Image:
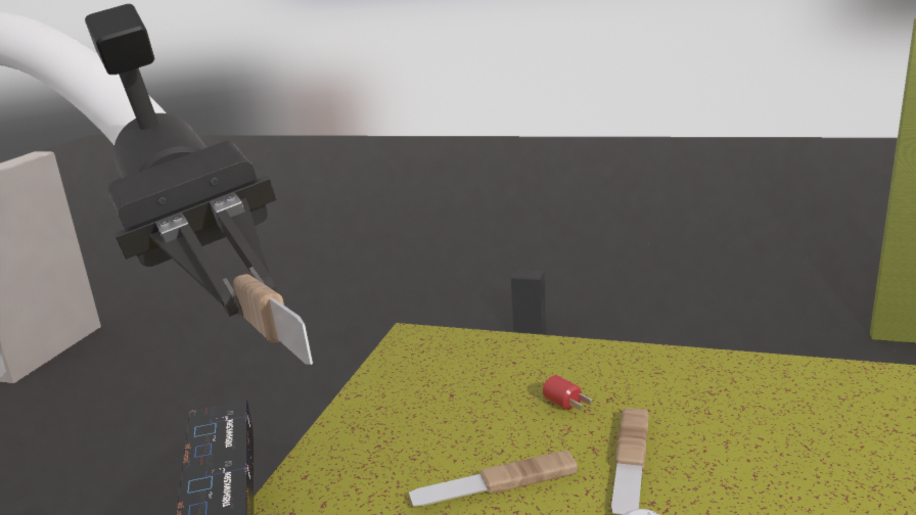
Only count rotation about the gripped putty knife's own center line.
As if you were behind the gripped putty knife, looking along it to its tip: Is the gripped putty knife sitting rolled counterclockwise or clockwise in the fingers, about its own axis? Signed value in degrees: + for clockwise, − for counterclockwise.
-10
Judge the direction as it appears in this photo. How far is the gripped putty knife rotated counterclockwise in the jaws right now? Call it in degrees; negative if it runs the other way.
-10
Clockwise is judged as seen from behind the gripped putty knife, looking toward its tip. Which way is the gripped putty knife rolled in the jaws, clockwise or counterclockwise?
counterclockwise
